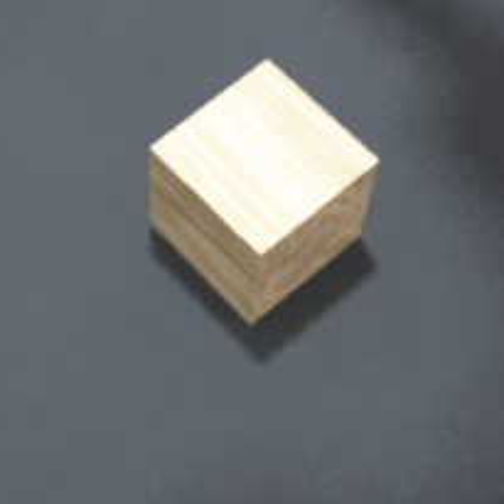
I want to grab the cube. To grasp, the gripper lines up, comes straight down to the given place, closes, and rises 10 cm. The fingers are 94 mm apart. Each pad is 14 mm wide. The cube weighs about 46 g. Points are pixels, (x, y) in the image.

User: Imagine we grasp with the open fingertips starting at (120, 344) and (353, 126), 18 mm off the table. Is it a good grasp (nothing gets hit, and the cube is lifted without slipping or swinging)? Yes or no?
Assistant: Yes
